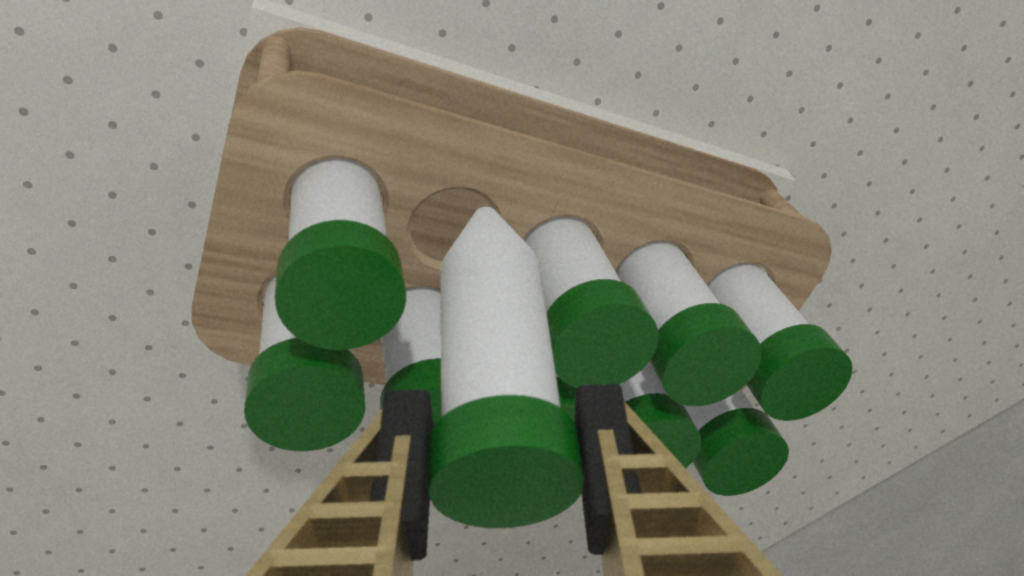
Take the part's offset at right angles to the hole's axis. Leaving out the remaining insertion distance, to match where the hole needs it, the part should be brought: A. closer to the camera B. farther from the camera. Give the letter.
B
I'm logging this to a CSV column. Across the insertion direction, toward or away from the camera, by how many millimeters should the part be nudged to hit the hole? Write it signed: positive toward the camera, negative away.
-7.8
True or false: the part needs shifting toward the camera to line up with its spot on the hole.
False
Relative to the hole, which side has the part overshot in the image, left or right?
Right
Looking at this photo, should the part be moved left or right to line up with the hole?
It should be moved left.
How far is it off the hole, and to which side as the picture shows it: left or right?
6.2 mm to the right
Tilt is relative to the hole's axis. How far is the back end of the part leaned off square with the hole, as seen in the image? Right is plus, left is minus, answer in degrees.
-9.6°
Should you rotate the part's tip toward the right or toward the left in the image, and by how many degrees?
Toward the left, 9.6°
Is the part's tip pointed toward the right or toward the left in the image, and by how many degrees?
Toward the right, 9.6°
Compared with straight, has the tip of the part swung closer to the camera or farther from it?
closer
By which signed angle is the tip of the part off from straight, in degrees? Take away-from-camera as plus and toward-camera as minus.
-6.3°
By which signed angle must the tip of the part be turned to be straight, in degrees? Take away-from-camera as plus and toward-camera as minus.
+6.3°
